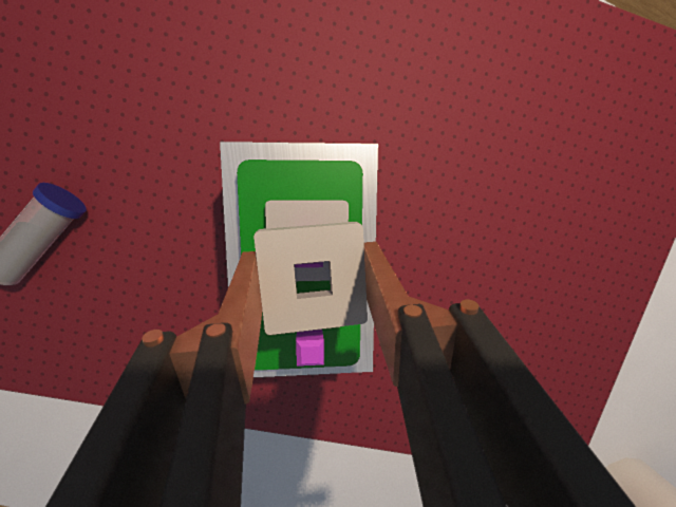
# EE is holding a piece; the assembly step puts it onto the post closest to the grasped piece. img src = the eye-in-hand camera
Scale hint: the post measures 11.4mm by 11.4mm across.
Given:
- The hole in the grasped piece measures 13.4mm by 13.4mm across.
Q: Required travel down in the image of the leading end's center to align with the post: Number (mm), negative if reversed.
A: -7.5

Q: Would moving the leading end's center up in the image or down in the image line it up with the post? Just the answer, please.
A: Up

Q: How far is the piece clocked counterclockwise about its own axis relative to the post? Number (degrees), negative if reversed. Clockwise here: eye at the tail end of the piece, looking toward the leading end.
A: 4
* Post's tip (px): x=308, y=254
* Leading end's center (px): x=312, y=275
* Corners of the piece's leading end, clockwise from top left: x=255, y=229, x=359, y=221, x=364, y=317, x=266, y=328
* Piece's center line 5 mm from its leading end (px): x=313, y=278

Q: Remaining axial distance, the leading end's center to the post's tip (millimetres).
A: Hard to tell from nearly end-on: about 0 to 12 mm. A look from the side would settle it.
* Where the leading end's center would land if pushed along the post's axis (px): x=312, y=273
